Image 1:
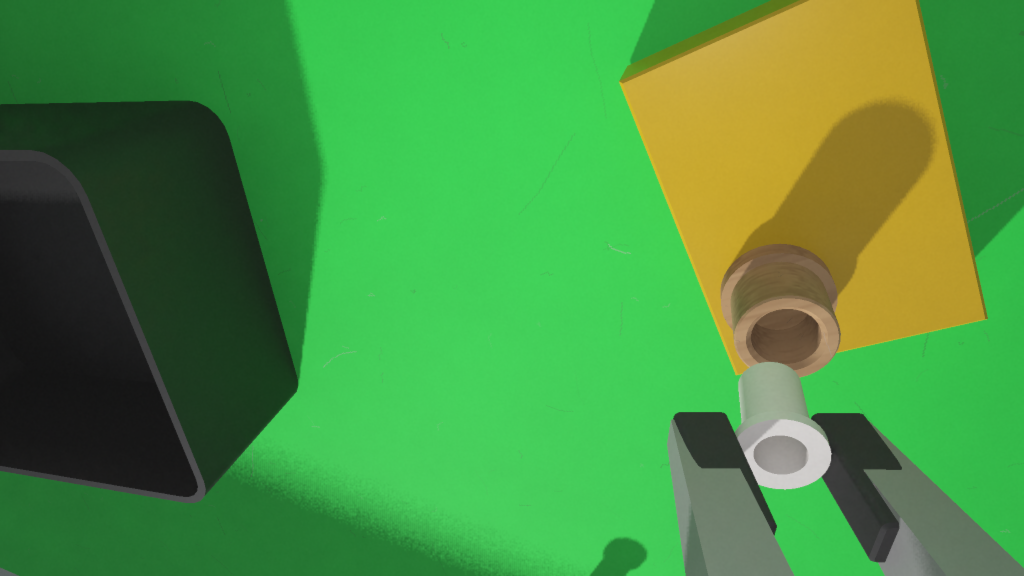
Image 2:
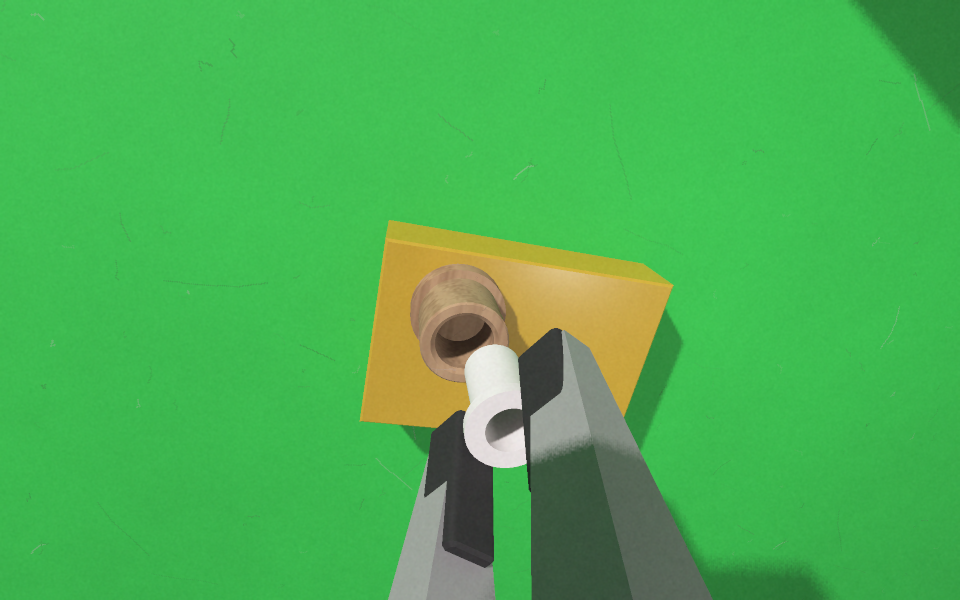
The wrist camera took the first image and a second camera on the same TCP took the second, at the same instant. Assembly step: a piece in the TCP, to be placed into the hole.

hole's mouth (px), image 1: (786, 339)
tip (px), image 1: (769, 386)
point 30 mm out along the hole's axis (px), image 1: (809, 442)
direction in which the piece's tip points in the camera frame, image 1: [0.25, -0.47, 0.85]
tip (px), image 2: (492, 369)
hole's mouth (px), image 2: (465, 344)
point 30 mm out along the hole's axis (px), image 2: (484, 432)
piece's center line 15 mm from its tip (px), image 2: (507, 420)
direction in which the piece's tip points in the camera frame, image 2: [-0.13, -0.38, 0.92]
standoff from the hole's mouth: 17.0 mm
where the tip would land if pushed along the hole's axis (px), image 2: (480, 329)
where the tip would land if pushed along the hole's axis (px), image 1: (760, 334)
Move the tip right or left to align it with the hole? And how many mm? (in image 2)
left, 4.0 mm
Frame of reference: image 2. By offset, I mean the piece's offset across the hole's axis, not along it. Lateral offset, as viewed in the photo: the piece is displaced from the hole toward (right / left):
Right
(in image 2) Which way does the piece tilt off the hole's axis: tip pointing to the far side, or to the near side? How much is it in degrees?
0°
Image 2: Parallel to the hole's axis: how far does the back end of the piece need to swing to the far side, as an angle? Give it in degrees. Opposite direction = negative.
0
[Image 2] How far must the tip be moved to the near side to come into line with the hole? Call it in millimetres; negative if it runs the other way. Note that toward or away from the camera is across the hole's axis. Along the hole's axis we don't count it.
-2.7
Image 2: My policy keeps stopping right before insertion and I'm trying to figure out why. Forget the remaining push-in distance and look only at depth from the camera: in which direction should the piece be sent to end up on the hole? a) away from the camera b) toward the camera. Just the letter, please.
a
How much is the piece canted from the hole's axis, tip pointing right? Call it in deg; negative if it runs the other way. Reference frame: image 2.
0
